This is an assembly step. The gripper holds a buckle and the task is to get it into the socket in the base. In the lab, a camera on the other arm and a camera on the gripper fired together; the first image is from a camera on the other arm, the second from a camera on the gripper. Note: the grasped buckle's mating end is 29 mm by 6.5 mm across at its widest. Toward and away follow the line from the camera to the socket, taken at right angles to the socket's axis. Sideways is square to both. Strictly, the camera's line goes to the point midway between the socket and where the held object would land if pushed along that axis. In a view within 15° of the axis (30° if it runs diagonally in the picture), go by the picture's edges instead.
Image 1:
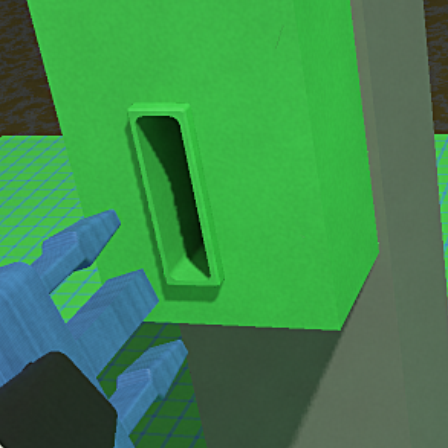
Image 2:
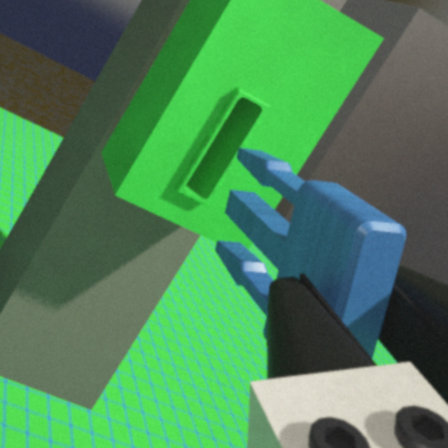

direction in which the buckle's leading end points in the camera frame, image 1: [0.20, -0.46, 0.86]
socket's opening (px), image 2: [223, 149]
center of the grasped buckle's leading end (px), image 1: [134, 288]
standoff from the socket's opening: 19 mm
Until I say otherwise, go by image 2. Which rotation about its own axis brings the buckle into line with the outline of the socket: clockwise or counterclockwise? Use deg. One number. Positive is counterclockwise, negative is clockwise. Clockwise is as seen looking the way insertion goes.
-18
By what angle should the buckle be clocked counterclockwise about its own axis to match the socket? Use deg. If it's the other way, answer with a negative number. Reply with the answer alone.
-18
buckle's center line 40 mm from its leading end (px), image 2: [349, 309]
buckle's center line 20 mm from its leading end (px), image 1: [79, 350]
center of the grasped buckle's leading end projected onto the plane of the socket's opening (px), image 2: [212, 167]
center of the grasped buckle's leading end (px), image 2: [238, 201]
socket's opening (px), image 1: [174, 201]
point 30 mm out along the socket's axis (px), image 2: [272, 205]
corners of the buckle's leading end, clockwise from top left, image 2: [238, 147], [263, 150], [238, 253], [214, 251]
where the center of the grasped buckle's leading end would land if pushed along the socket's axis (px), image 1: [180, 232]
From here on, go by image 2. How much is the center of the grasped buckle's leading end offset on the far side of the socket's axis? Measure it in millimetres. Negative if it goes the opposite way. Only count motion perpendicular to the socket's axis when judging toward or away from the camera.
2
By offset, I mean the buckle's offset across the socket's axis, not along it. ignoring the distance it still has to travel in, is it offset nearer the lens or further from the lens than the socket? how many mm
further from the lens, 2 mm
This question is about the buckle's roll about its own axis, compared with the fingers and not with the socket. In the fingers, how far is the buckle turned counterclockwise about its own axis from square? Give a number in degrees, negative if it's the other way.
-13
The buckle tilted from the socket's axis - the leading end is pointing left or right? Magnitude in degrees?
left, 5°
